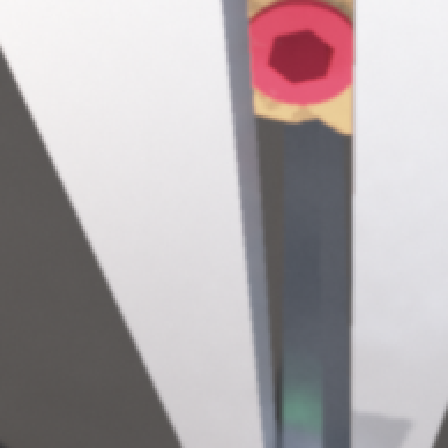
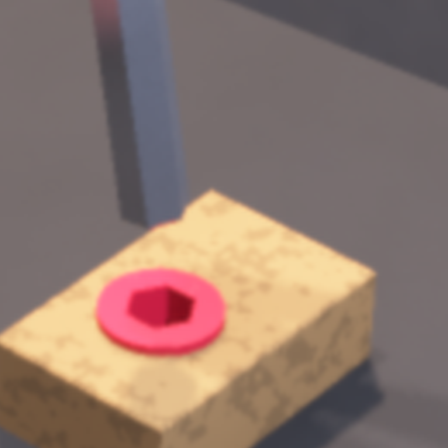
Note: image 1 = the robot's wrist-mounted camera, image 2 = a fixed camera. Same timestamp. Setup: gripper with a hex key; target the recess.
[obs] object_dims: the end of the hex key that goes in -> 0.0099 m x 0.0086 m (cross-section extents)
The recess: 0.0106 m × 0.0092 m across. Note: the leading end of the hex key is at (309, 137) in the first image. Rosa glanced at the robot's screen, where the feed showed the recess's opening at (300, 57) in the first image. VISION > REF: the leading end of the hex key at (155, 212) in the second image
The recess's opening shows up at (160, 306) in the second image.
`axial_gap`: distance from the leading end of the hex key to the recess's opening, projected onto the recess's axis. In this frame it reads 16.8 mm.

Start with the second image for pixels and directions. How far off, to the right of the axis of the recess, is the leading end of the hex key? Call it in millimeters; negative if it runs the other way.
-1
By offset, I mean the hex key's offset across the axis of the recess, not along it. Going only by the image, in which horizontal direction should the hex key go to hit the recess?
Rightward
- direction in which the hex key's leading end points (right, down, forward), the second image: [0.11, 0.84, 0.53]
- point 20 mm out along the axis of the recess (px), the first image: (298, 150)
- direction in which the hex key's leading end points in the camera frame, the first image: [-0.02, -0.90, 0.44]
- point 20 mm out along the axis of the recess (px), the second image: (164, 188)
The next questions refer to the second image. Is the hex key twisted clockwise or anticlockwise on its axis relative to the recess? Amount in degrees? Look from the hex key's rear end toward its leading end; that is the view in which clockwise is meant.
0 deg
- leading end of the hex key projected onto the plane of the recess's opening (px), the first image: (311, 60)
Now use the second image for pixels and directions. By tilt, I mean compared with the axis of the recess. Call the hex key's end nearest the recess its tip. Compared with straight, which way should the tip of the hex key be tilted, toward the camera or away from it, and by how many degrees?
Away from the camera, 2°
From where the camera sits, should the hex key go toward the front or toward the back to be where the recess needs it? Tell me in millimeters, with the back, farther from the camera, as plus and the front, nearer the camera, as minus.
+1 mm
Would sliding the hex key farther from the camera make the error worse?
No
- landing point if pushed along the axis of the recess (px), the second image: (152, 311)
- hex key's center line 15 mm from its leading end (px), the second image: (143, 118)
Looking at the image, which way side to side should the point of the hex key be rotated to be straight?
Left
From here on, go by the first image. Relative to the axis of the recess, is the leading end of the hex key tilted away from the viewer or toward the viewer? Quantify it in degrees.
8 deg toward
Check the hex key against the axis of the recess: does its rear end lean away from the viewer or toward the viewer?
away
